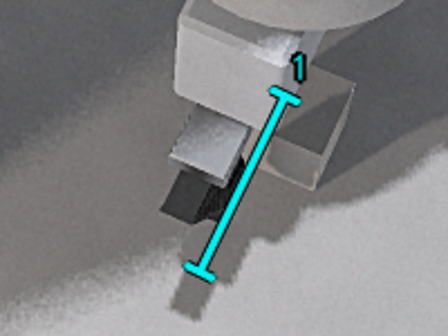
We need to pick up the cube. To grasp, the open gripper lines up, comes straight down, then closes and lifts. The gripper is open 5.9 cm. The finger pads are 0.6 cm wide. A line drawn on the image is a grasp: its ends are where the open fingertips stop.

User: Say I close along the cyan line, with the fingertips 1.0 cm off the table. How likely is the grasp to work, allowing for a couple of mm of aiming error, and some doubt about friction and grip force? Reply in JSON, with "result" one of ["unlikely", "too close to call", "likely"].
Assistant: {"result": "unlikely"}
